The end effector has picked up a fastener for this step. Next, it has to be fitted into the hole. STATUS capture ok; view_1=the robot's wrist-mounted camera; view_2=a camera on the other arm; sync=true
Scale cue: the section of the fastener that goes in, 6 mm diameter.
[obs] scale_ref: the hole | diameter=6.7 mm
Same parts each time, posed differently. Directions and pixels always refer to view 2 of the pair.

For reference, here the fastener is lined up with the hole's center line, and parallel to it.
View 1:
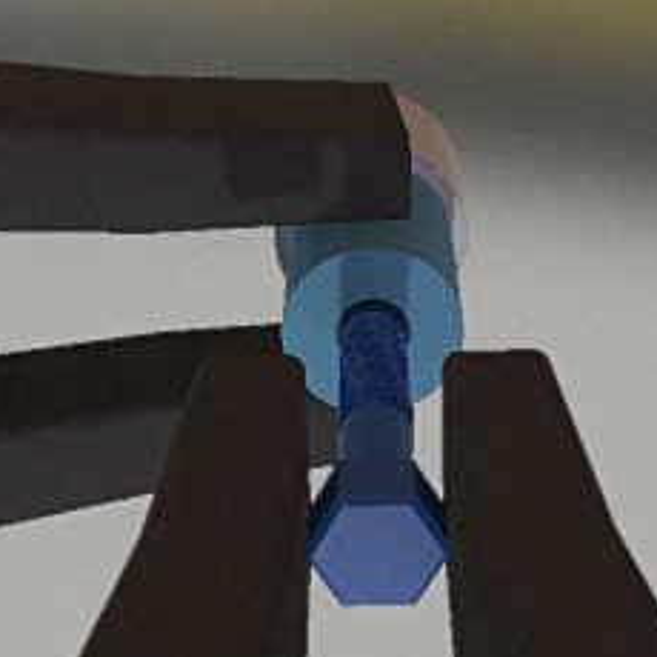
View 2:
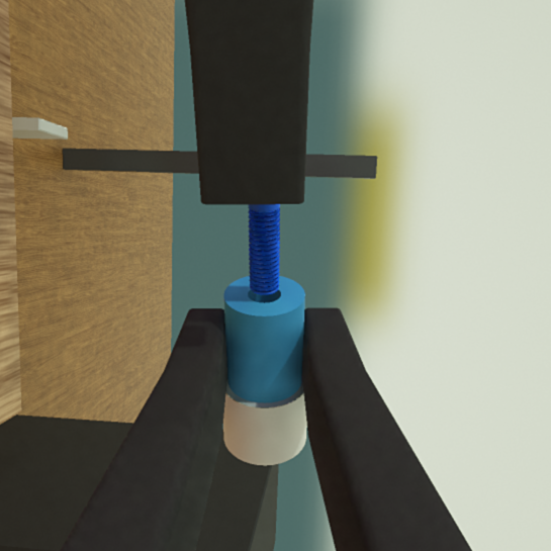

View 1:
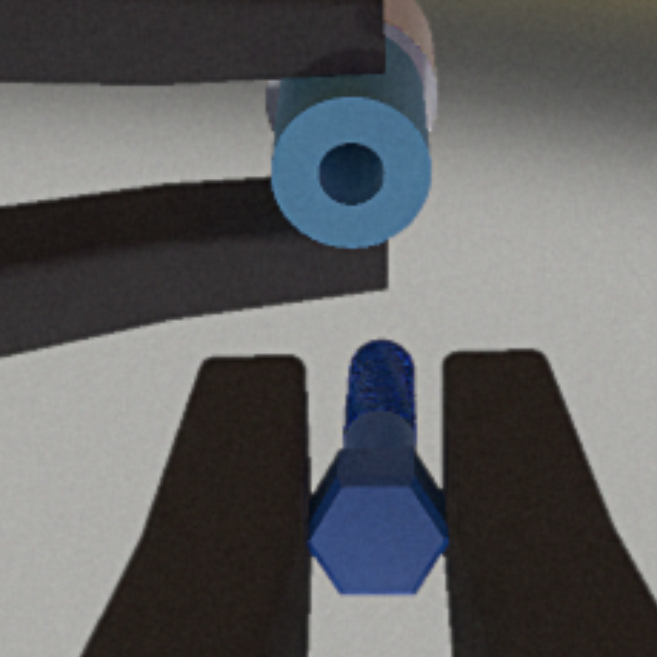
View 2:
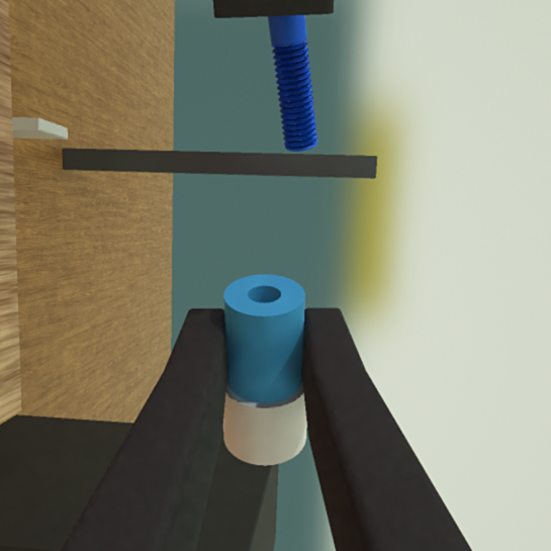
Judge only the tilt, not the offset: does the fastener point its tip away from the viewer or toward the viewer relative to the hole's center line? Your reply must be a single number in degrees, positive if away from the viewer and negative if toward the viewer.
1.5

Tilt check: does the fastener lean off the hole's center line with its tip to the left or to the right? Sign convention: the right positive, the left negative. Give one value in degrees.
8.2

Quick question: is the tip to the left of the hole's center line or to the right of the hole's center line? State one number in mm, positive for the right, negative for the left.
6.5

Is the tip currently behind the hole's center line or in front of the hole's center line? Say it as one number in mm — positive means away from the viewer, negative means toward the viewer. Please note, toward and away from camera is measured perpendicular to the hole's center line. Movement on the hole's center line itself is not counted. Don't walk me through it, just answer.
2.7

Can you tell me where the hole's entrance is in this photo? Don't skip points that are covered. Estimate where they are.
(264,294)

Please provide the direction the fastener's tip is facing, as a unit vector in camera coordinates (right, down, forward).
[0.15, 0.80, 0.58]

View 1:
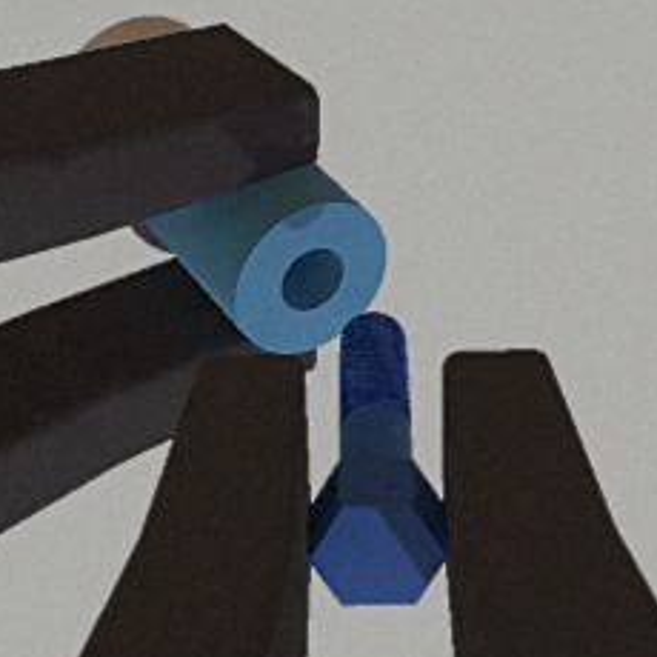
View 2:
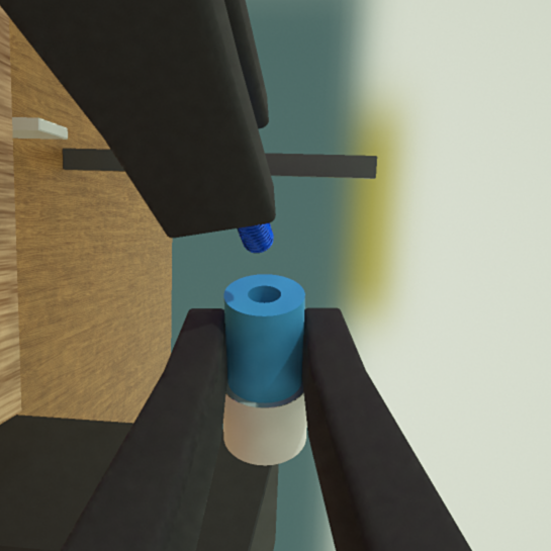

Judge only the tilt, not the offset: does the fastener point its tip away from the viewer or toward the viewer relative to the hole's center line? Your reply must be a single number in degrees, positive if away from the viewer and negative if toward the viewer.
30.3

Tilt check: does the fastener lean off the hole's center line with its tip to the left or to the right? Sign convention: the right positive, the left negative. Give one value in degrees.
10.6

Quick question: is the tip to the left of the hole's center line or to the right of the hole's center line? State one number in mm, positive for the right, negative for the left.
-1.1

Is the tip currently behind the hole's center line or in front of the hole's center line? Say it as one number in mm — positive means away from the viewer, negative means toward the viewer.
-0.7

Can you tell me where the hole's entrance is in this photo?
(264,294)

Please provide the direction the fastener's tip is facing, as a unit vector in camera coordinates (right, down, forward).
[0.19, 0.42, 0.89]

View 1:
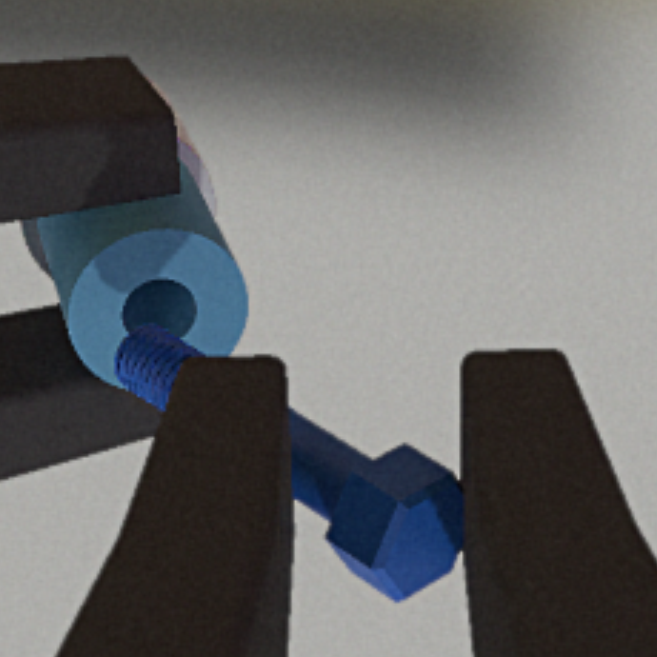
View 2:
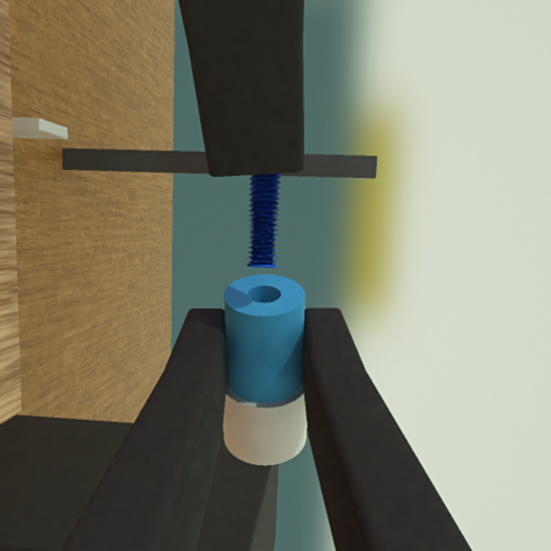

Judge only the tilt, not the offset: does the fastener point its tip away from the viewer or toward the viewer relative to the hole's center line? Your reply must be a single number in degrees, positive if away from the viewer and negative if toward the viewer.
-26.9

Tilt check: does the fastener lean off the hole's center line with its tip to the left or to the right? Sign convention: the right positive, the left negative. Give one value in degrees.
-2.4

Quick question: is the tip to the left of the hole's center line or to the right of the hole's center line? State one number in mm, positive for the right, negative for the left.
-0.5

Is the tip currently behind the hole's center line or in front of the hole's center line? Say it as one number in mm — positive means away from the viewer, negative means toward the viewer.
-3.0

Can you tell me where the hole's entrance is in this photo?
(264,294)

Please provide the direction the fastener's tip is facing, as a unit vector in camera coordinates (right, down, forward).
[-0.04, 0.99, 0.13]
